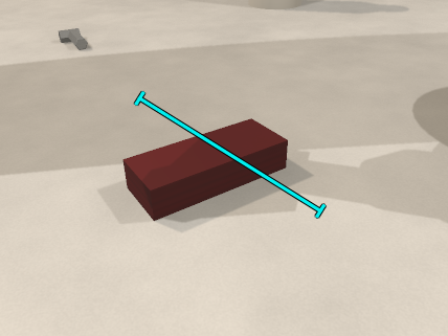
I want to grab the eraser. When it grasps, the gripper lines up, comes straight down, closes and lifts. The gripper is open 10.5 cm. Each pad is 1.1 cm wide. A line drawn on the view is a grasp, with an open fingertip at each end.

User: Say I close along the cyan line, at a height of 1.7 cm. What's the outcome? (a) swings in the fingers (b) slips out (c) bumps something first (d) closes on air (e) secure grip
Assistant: d
